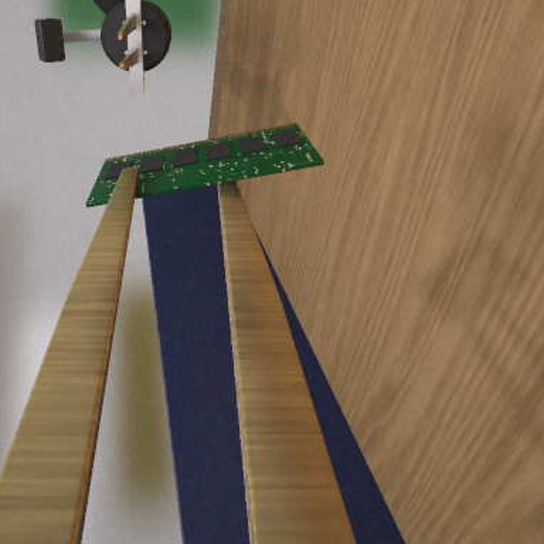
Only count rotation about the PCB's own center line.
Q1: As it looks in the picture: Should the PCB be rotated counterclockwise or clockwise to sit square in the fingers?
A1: clockwise
